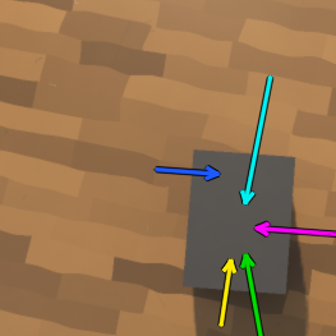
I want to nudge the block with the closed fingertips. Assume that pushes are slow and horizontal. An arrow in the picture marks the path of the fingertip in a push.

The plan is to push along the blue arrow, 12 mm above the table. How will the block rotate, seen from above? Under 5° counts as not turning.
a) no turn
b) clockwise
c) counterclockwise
b
